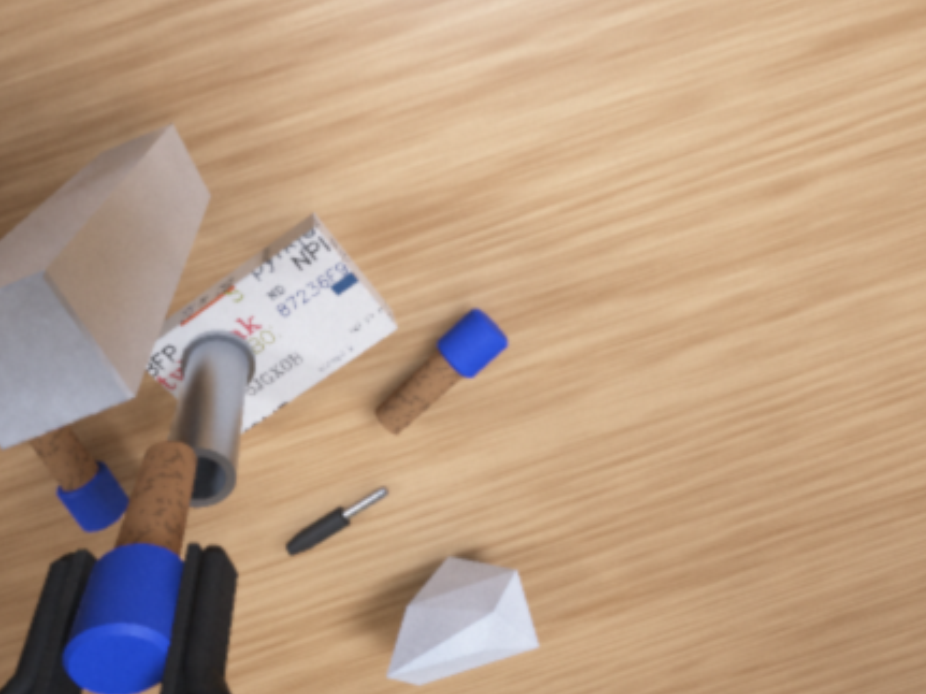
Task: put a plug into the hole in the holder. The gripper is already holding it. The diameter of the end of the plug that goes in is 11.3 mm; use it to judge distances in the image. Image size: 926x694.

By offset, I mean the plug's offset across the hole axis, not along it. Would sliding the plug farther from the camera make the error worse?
No
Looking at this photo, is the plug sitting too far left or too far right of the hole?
It's sitting too far left.
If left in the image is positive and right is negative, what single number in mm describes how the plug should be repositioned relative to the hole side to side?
-6.2 mm
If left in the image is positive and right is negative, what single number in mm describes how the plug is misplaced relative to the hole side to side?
+6.2 mm
